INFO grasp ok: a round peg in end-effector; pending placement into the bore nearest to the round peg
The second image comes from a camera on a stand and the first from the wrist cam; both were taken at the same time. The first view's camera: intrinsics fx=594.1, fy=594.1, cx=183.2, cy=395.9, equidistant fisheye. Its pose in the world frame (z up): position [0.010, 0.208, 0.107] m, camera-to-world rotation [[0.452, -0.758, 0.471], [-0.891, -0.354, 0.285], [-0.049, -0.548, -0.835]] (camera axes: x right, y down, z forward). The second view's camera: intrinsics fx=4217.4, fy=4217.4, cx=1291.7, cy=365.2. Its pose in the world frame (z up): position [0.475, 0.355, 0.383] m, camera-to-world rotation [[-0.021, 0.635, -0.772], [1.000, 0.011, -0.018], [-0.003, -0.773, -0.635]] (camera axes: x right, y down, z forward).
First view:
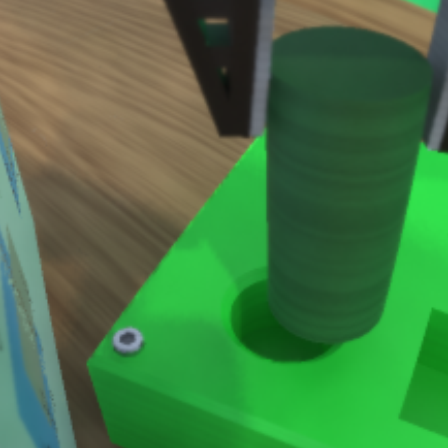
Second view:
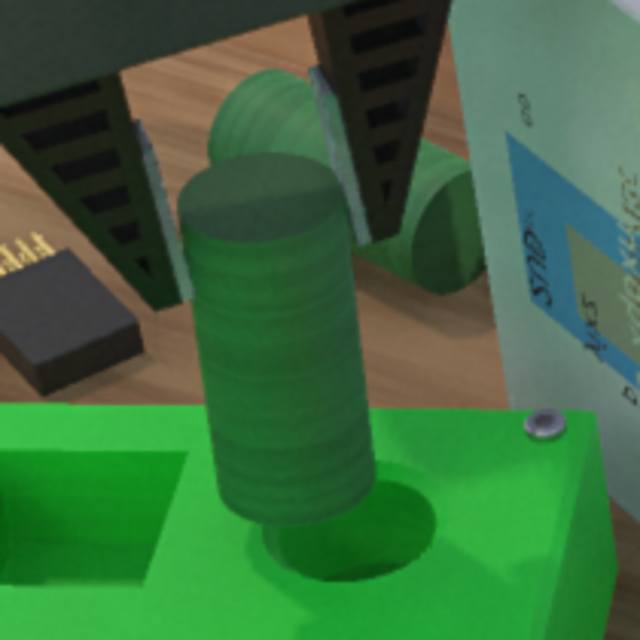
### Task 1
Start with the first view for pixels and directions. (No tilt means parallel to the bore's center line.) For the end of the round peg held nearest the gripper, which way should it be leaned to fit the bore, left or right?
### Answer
right
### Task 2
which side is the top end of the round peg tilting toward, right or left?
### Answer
left
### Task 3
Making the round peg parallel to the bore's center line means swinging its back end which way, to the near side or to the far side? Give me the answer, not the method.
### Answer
Far side
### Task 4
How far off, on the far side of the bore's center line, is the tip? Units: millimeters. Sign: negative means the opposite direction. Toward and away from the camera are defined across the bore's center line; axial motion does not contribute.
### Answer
-1.3
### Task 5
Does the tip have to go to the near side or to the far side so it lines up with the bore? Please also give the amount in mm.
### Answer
Far side, 1.3 mm
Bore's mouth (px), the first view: [286, 311]
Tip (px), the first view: [326, 295]
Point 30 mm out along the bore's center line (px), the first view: [303, 169]
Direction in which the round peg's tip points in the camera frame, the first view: [0.11, 0.51, 0.85]
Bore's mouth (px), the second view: [355, 520]
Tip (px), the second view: [297, 479]
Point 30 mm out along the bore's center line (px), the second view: [320, 336]
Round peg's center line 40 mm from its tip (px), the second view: [262, 214]
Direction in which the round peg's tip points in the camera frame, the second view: [-0.03, 0.81, 0.59]
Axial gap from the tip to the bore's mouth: 6.9 mm
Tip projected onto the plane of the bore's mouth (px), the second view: [305, 520]
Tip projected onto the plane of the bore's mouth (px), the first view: [320, 322]
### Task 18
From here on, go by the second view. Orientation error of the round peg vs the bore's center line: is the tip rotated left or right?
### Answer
Left
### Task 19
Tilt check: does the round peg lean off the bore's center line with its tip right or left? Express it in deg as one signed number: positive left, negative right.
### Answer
3
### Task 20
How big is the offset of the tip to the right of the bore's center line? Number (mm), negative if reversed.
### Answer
-6.0
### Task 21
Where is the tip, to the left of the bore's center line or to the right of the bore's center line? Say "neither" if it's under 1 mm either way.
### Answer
Left
